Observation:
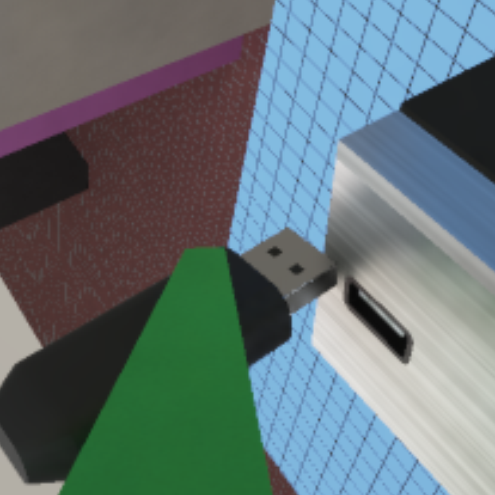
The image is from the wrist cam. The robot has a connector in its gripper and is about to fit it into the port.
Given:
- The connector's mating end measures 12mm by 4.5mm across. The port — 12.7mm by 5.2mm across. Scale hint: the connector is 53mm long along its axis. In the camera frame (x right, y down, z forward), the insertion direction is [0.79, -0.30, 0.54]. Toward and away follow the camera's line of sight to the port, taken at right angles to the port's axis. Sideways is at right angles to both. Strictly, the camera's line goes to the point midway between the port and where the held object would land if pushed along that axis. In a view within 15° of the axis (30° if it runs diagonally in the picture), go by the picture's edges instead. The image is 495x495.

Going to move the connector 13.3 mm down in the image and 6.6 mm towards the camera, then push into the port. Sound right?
No. Roll the connector 9 deg clockwise, as seen from its rear end. Then make that move, and push it straight in.
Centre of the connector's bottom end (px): (313, 254)
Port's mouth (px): (376, 319)
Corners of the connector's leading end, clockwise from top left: (288, 225), (338, 263), (338, 284), (289, 246)
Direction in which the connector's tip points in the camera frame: [0.77, -0.32, 0.55]
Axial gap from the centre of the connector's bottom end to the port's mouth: 0.3 mm
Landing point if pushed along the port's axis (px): (314, 253)
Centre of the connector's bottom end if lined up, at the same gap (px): (375, 320)
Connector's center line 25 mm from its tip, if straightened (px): (183, 329)
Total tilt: 2 deg
